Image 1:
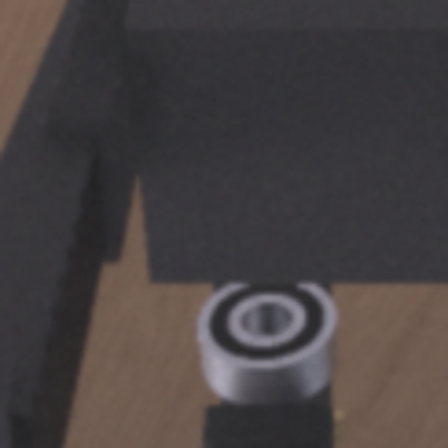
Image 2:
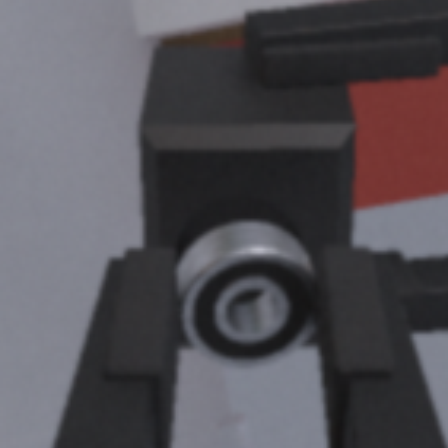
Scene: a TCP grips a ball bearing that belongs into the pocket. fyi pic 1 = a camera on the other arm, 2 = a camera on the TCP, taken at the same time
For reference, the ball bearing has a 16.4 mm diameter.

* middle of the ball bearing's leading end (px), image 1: [266, 319]
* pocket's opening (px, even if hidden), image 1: [324, 190]
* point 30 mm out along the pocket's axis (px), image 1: [323, 364]
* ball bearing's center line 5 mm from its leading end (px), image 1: [270, 351]
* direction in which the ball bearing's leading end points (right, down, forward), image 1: [-0.06, -0.89, -0.45]
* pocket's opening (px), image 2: [239, 253]
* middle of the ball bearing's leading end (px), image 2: [243, 282]
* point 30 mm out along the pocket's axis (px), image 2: [238, 372]
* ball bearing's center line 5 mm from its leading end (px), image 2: [249, 305]
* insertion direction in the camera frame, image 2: [-0.01, -0.43, 0.90]
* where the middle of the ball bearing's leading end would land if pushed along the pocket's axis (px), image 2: [243, 208]
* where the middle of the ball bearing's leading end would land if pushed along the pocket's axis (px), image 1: [262, 194]
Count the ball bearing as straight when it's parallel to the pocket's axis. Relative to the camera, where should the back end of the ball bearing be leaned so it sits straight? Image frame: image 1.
Away from the camera
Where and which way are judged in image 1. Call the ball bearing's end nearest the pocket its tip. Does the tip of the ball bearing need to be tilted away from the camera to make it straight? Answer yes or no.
no
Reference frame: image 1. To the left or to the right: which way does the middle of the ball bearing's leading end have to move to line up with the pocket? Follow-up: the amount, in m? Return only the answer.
right, 0.007 m
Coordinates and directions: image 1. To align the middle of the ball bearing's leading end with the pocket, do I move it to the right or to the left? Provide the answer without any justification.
right
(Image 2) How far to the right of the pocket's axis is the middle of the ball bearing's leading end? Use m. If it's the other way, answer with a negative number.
0.001
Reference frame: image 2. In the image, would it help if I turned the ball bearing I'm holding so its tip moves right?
Yes
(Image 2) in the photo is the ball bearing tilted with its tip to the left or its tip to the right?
left
